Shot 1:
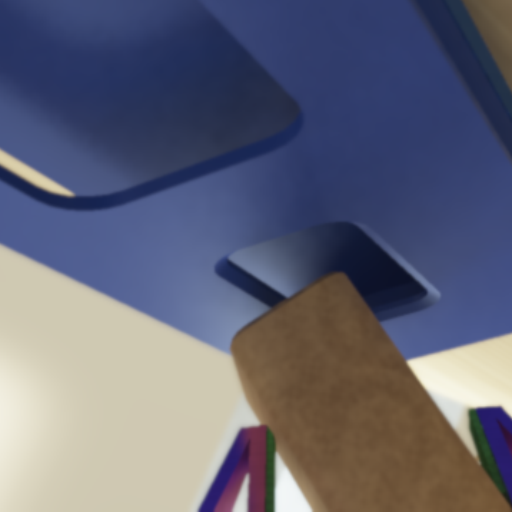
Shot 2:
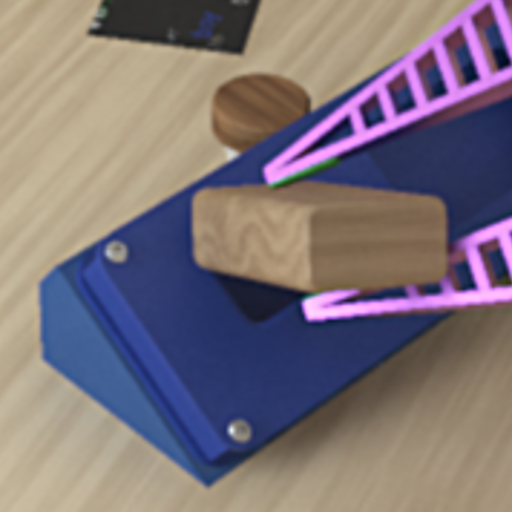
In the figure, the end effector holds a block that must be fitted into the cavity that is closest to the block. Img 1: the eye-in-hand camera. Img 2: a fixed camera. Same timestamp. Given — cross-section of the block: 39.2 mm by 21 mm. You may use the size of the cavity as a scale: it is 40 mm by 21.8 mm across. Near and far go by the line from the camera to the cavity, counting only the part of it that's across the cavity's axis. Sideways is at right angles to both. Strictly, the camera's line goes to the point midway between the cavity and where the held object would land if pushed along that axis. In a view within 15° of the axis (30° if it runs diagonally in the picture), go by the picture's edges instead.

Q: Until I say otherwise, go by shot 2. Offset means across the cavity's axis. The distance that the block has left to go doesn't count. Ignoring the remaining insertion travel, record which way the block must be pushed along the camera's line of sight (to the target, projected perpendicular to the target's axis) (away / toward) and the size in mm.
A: Away, 3 mm

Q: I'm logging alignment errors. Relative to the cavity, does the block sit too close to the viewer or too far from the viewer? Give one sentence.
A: It sits too close to the viewer.

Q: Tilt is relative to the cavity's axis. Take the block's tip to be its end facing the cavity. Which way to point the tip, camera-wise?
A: Toward the camera.

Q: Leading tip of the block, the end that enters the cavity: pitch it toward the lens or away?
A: Toward the lens

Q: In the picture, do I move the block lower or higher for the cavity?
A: Move it lower in the picture.

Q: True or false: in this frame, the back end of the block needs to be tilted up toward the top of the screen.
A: True

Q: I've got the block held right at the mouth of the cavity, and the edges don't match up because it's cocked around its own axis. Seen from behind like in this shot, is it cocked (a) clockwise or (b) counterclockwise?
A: a
